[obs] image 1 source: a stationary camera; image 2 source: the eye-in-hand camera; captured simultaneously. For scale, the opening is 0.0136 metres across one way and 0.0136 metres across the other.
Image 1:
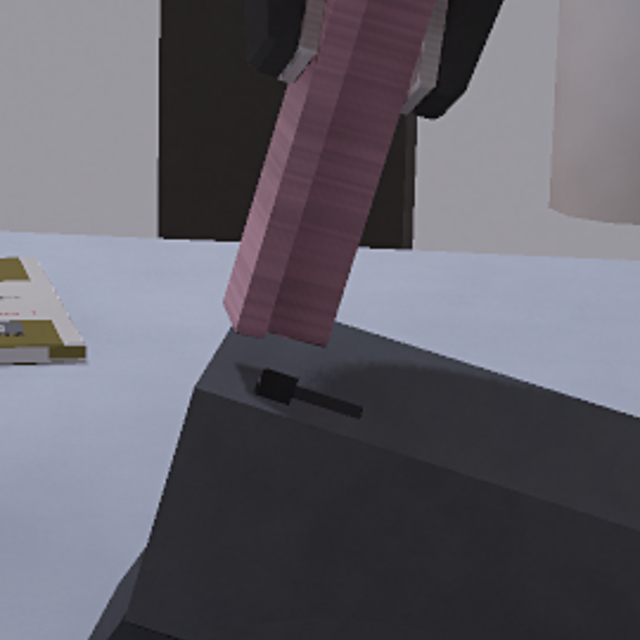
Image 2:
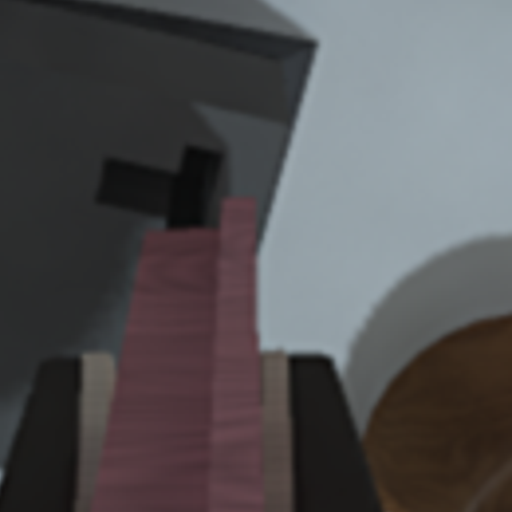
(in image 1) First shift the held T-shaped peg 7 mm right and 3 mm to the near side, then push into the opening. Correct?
No. Turn the held T-shaped peg 15.5° clockwise, as seen from its tail end. Then make that move, and guide it straight in.
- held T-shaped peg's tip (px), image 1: (275, 330)
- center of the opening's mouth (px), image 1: (309, 396)
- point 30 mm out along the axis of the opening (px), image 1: (381, 170)
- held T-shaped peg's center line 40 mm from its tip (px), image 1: (369, 26)
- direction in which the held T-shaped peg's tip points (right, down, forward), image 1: [-0.28, 0.93, 0.23]
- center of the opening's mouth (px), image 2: (155, 192)
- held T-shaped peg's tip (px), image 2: (201, 248)
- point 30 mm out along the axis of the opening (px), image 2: (132, 303)
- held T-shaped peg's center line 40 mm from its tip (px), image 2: (186, 437)
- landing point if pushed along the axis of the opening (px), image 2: (203, 229)
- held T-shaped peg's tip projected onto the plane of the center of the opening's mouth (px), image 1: (262, 374)
